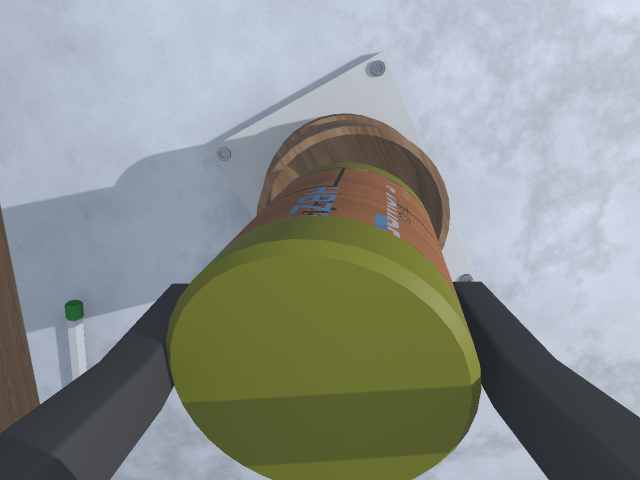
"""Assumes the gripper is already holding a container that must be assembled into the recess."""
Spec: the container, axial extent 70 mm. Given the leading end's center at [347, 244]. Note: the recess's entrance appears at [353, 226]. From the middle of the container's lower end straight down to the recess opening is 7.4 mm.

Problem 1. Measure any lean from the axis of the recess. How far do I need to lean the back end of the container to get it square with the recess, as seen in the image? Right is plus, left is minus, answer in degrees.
10°
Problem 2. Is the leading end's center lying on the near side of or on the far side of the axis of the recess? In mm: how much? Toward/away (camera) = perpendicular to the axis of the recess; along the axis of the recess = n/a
Far side, 3.4 mm
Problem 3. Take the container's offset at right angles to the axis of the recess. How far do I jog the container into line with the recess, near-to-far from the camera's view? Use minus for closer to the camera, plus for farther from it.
-3.4 mm
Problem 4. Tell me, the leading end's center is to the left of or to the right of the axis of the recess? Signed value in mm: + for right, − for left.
-4.1
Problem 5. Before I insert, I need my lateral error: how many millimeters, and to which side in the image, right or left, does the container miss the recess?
4.1 mm, left
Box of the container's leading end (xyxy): [272, 167, 427, 310]
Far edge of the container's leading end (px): [365, 309]
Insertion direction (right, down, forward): [-0.03, -0.36, 0.93]
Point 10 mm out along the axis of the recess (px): [356, 236]
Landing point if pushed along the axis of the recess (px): [345, 237]
